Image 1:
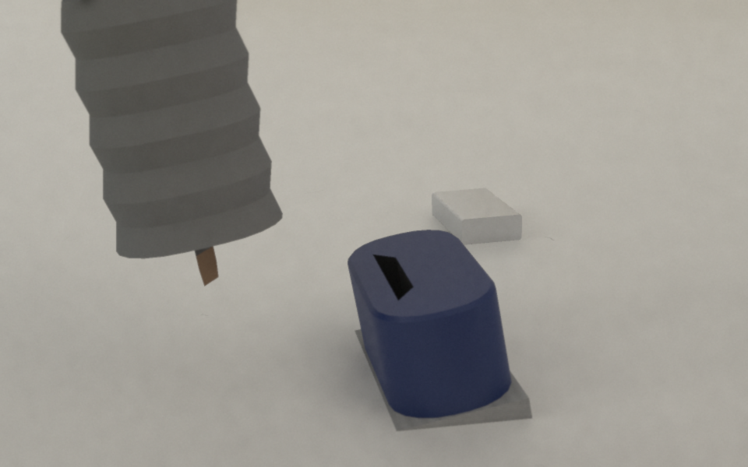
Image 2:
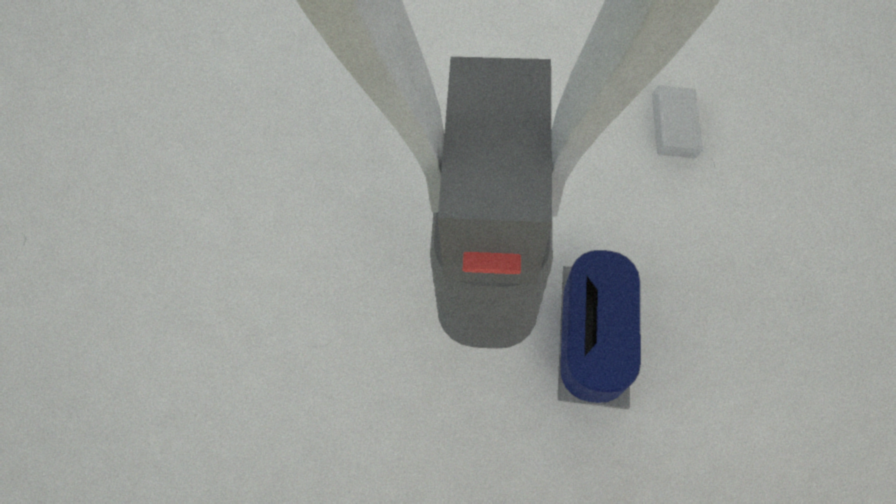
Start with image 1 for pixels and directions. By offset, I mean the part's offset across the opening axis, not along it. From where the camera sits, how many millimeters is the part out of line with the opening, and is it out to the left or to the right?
34 mm, to the left
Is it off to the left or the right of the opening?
left
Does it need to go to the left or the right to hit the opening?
right
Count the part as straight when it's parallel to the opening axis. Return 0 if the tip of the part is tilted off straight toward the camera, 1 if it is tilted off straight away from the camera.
0
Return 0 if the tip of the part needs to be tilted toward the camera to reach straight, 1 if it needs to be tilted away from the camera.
1
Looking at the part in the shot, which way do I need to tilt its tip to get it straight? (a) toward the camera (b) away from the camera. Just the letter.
b
